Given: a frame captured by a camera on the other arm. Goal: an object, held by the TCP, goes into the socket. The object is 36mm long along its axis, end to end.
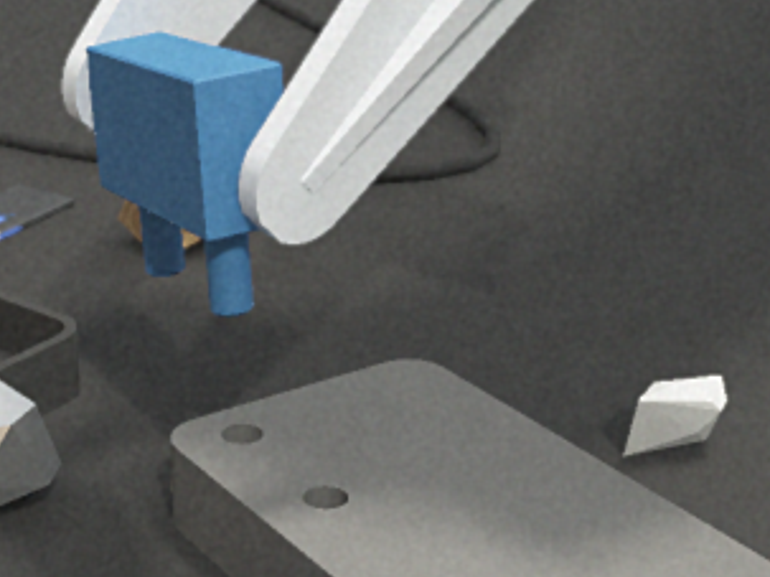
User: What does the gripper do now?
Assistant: Swing the object's top 4° right and 6° toward the camera, pivoting on its leading end. Roll it 6° counterclockwise, as seen from its top. Move the object 14.0 mm right and 1.0 mm toward the camera. Then slide it straight in.

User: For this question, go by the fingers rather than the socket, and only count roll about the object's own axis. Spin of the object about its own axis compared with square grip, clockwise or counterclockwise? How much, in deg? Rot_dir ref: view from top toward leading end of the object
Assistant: Clockwise, 10°
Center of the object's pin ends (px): [197, 290]
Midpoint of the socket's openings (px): [282, 464]
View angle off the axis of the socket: 61°
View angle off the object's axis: 72°
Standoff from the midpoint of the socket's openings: 31.4 mm
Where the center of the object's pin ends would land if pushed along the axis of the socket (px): [199, 462]
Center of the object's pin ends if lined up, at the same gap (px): [285, 291]
